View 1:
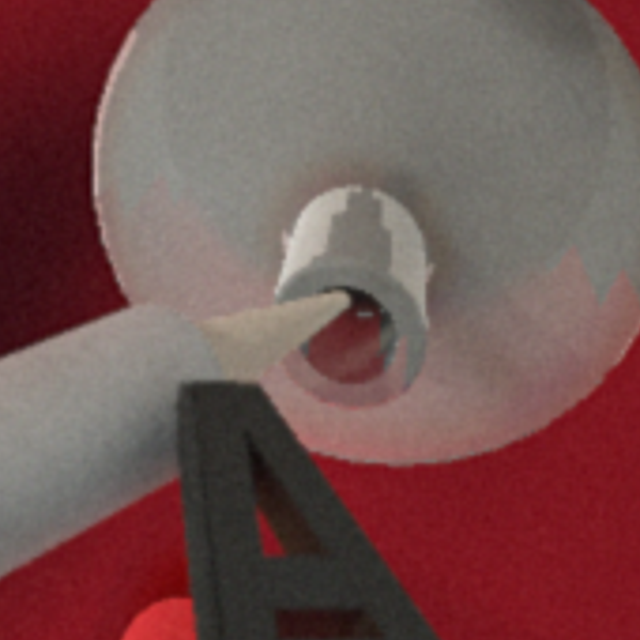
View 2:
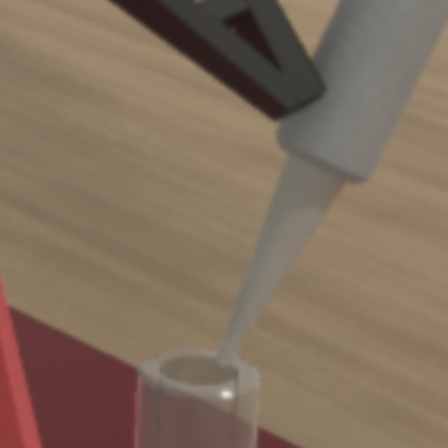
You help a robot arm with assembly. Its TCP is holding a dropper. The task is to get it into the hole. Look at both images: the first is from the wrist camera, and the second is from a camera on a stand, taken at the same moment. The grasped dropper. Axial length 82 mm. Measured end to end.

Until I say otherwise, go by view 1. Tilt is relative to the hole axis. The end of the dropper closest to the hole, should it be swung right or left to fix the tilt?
It should be swung left.
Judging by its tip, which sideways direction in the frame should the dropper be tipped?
Left
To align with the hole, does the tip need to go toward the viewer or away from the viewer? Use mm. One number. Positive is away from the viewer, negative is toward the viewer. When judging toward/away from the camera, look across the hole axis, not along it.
+3.3
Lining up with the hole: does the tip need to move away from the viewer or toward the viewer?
away
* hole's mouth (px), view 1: (346,335)
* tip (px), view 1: (342,299)
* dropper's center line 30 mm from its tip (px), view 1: (71,428)
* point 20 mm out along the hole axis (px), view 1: (330,454)
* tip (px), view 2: (220,364)
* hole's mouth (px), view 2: (199,370)
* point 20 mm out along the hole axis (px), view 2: (209,169)
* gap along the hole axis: 1.9 mm
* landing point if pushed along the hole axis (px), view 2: (219,382)
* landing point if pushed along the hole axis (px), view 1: (343,290)
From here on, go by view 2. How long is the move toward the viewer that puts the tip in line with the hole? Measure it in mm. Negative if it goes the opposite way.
-2.7
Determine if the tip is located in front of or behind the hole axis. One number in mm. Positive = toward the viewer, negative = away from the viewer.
+2.7
